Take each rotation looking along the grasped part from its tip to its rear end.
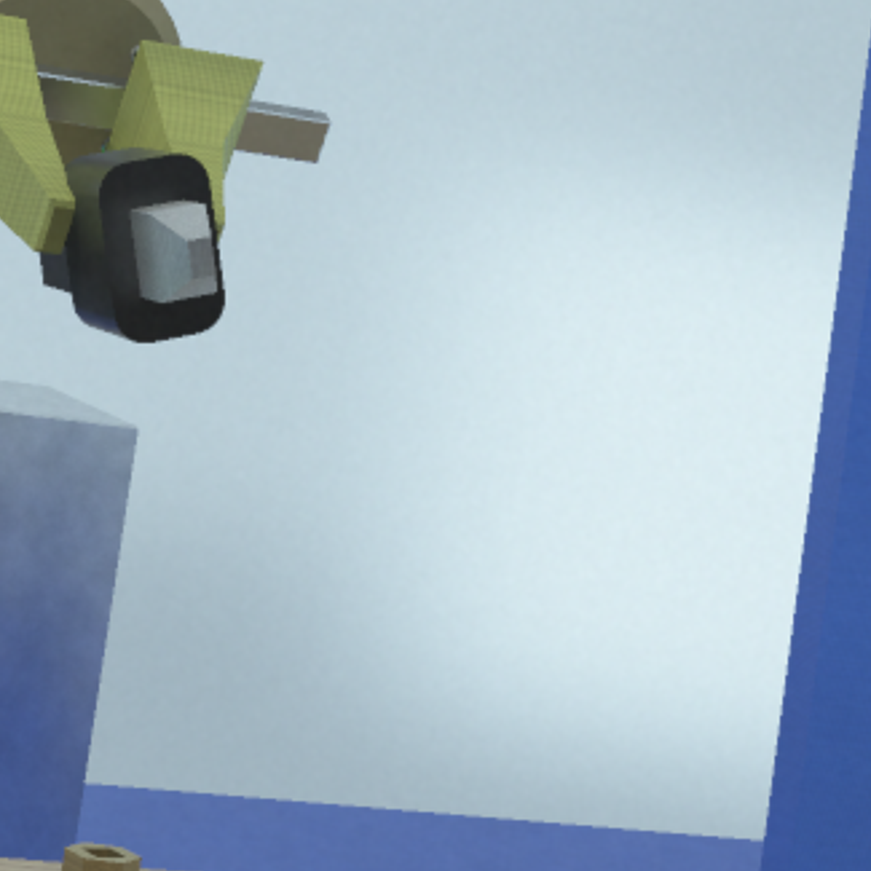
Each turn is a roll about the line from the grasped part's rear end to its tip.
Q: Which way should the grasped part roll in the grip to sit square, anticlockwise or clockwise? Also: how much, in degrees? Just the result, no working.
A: 18° clockwise
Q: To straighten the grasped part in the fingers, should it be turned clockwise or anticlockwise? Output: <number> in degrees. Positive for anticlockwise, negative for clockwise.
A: -18
